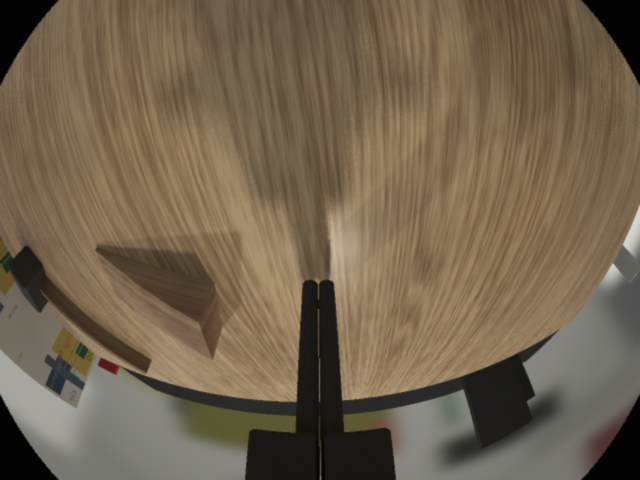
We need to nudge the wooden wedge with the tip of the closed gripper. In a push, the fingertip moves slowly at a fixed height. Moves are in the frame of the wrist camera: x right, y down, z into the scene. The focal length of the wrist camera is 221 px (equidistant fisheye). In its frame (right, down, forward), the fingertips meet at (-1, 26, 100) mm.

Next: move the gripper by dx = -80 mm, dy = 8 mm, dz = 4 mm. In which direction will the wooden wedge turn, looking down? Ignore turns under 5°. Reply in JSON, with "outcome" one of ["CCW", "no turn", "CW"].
{"outcome": "CCW"}

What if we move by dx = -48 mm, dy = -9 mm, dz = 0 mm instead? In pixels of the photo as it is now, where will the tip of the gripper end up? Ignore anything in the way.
(220, 274)
